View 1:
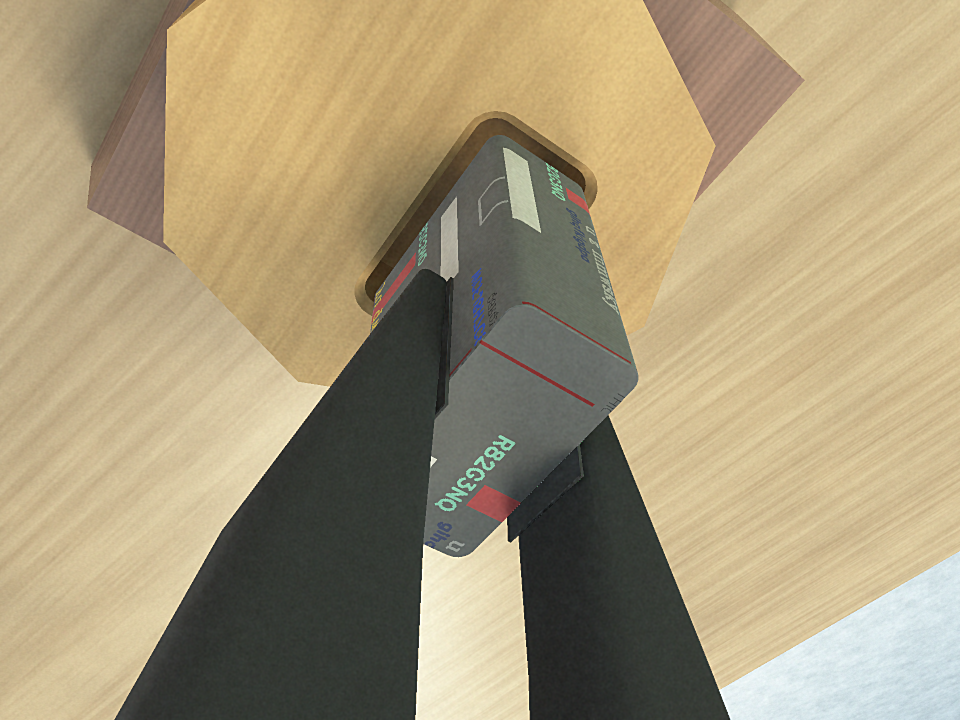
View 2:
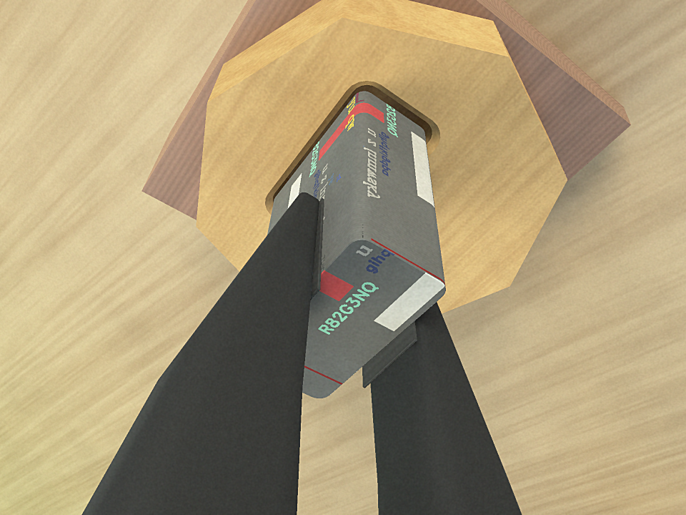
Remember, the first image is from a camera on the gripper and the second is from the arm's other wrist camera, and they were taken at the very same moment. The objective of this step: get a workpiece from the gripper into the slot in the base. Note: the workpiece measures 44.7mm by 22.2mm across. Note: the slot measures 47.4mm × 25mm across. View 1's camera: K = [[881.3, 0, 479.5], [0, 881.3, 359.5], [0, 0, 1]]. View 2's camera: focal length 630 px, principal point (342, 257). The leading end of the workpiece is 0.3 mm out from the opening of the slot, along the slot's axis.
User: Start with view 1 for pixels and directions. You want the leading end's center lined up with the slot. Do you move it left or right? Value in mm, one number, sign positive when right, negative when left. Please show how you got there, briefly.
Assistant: Leading end at (475, 248), slot at (471, 243)
Gap along the axis ≈ 0.3 mm
Pushed straight in, it lands at (475, 247)
Its miss has a component of 3.5 px right
Scale that way ≈ 5.03 px/mm
Offset = 3.5 / 5.03 = 0.7 mm
Final answer: -0.7
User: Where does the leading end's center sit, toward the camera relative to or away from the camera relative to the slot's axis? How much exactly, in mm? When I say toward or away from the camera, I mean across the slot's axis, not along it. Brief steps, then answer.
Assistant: View 1: leading end at (475, 248), slot at (471, 243)
View 2: leading end at (346, 169), slot at (348, 172)
Let g be the gap along the axis, d the offset away from view 1's camera, and s the offset to the right in view 1
s ≈ 0.7 mm
In view 1 it looks 1.0 mm out along the axis: 0.47 g + 0.88 d = 1.0
In view 2 it looks -0.6 mm out along the axis: 0.54 g - 0.84 d + 0.05 s = -0.6
Solving: g = 0.3 mm, d = 1.0 mm
Final answer: away, 1.0 mm
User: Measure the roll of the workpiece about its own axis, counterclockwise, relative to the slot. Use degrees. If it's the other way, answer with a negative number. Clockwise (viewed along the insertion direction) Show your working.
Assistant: Across its leading end, its midline runs from (428, 220) to (520, 275)
Matched to the slot, that would run from (428, 220) to (520, 275)
So it's rolled about 0°
Final answer: 0
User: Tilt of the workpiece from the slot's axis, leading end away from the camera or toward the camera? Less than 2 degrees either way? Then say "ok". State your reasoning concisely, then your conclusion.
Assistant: Leading end at (475, 248)
50 mm back along its center line: (484, 404)
If it were straight, that would be at (483, 405)
The difference has a component of 1.3 px toward the camera
At about 5.13 px/mm, that's 1.3 / 5.13 = 0.3 mm
Its back end leans asin(0.3 / 50) = 0° that way
Final answer: ok
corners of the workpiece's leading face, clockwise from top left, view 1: (495, 128), (589, 191), (458, 350), (369, 301)
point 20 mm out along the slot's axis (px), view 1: (474, 296)
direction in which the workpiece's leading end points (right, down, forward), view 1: [-0.03, -0.58, 0.82]
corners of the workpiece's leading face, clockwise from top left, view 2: (361, 86), (429, 132), (333, 239), (270, 203)
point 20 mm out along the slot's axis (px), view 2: (347, 215)
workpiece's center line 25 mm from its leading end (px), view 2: (343, 225)
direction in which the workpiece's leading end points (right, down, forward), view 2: [0.03, -0.65, 0.76]
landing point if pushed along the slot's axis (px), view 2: (346, 169)
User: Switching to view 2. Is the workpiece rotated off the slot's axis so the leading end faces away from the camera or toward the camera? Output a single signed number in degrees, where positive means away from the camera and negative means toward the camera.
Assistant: 0
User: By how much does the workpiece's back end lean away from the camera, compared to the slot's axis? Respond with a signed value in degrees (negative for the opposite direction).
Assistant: 0
